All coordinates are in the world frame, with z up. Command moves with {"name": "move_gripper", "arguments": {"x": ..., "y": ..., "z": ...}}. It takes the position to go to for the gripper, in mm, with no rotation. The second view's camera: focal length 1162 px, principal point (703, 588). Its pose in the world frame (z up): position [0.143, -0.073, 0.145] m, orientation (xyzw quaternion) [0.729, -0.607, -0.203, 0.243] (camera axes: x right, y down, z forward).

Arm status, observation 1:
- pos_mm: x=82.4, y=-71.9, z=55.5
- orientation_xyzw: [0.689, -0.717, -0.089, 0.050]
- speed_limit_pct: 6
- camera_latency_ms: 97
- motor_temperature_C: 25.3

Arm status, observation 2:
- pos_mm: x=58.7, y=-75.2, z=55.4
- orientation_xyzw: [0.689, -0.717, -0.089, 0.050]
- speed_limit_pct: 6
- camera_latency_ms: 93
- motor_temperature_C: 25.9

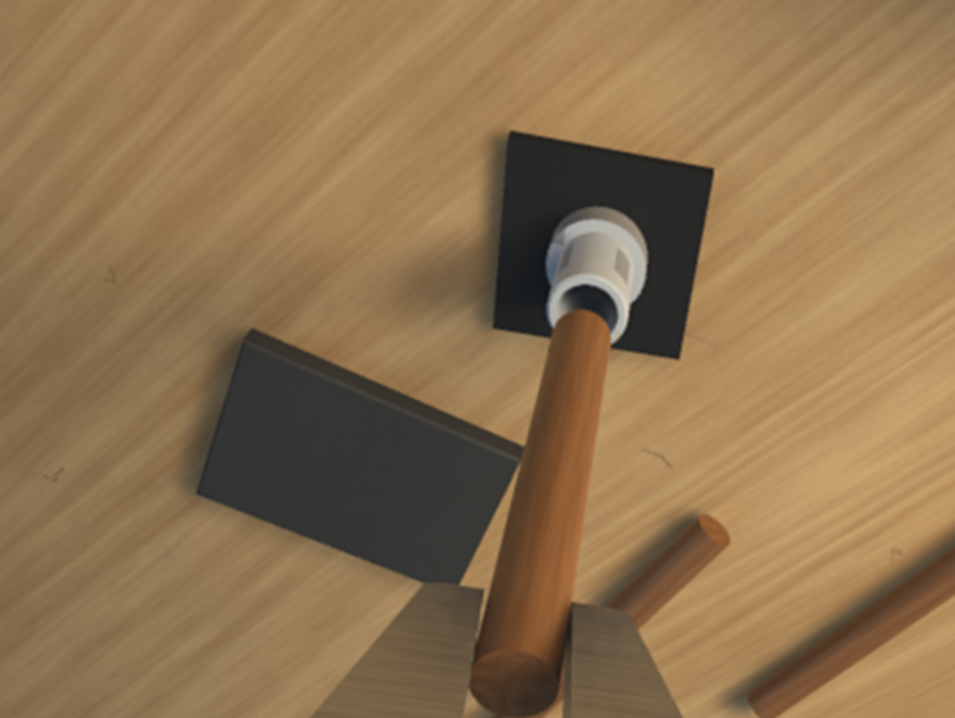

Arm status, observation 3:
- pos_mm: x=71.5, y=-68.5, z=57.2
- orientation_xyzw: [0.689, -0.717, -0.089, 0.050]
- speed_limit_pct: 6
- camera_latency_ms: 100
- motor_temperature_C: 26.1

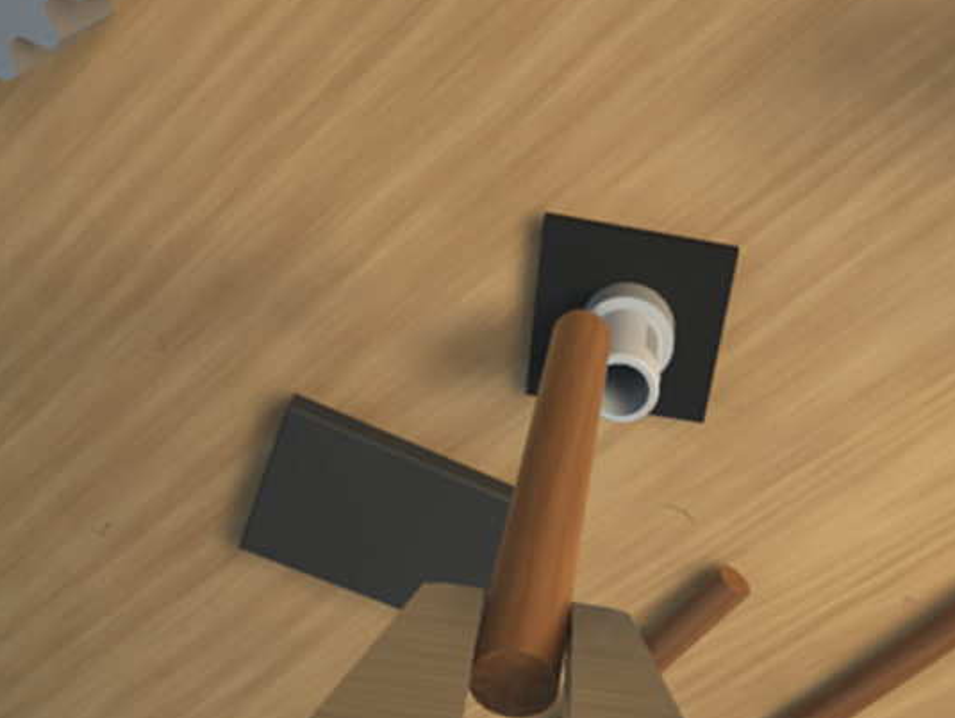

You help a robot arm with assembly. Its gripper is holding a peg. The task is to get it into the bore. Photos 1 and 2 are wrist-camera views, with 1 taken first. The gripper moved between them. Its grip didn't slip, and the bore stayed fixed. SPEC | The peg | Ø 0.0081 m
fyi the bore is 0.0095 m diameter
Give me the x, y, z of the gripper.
x=71.5, y=-68.5, z=57.2

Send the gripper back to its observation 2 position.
{"name": "move_gripper", "arguments": {"x": 58.7, "y": -75.2, "z": 55.4}}

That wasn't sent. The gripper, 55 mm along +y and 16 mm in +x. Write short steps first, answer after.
Now at x=71.5, y=-68.5, z=57.2
Move by x=16.0, y=55.0, z=0.0
x: 71.5 + 16.0 = 87.5
y: -68.5 + 55.0 = -13.5
z: 57.2 + 0.0 = 57.2
Answer: {"name": "move_gripper", "arguments": {"x": 87.5, "y": -13.5, "z": 57.2}}
